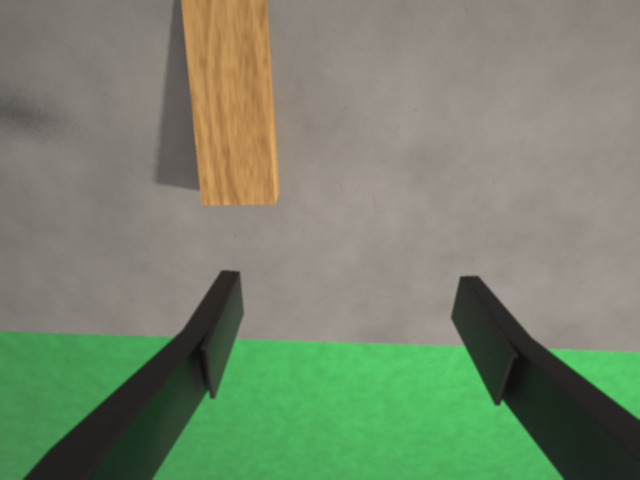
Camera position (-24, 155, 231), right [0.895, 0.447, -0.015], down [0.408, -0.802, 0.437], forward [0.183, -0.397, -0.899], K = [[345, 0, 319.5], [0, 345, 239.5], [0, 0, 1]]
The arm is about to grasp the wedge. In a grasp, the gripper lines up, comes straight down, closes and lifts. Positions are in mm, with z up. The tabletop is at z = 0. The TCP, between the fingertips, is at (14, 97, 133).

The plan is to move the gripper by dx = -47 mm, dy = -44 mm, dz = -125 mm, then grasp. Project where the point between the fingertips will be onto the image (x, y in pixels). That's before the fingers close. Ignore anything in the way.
(247, 211)

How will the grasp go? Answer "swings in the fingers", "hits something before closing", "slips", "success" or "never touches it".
never touches it

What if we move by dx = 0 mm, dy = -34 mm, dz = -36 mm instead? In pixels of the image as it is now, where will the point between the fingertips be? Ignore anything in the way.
(309, 303)

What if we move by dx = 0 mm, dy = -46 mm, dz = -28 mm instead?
(298, 332)

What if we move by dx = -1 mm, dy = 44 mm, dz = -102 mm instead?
(373, 130)
